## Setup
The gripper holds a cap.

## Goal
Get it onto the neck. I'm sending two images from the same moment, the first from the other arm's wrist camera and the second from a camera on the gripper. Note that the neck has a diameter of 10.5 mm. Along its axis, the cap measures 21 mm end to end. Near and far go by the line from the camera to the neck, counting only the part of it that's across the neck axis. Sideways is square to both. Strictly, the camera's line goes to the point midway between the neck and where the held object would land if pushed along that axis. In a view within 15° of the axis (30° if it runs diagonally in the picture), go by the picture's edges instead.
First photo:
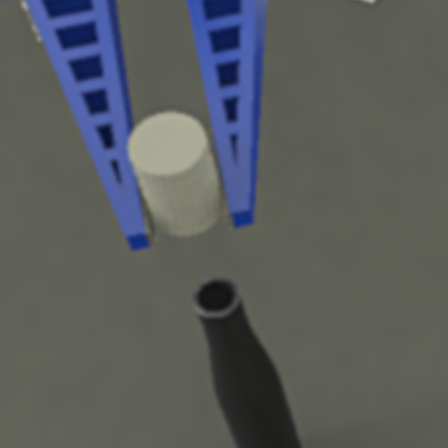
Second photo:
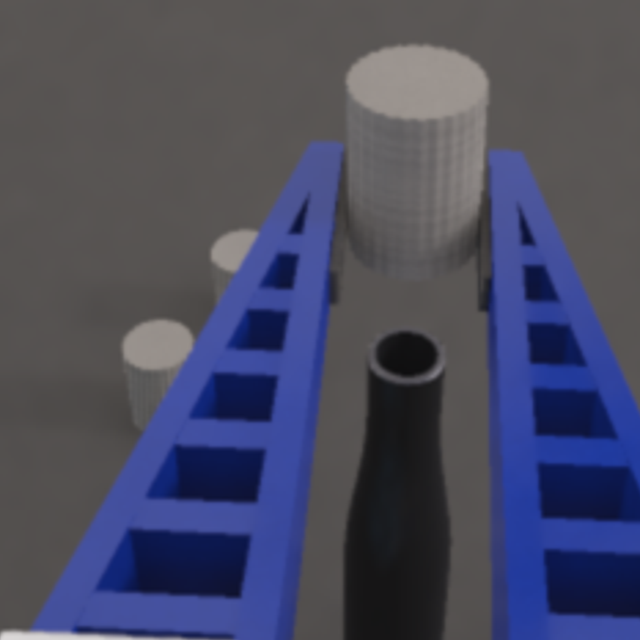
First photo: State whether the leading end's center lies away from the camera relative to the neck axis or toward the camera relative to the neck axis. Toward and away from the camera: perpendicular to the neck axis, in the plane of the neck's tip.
away
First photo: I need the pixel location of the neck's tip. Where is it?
[215, 295]
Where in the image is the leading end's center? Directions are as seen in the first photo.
[187, 205]
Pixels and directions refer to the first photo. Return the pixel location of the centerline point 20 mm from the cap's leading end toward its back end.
[168, 147]
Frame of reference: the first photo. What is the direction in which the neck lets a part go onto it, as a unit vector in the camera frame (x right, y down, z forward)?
[0.04, 0.52, 0.86]
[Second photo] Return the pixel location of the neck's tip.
[406, 353]
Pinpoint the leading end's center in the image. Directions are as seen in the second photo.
[413, 238]
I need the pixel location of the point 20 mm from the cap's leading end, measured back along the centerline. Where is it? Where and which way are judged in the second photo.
[416, 91]
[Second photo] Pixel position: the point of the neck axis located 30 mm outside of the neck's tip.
[415, 175]
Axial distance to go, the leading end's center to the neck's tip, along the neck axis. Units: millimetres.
25.7 mm
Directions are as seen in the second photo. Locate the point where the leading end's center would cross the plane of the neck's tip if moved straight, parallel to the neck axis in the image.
[405, 389]
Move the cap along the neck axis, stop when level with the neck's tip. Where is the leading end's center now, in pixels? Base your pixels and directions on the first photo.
[210, 272]
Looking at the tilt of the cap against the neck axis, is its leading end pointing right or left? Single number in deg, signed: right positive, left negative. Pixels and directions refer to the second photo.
1
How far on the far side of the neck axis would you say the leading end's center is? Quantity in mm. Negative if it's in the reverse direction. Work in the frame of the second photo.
-6.4
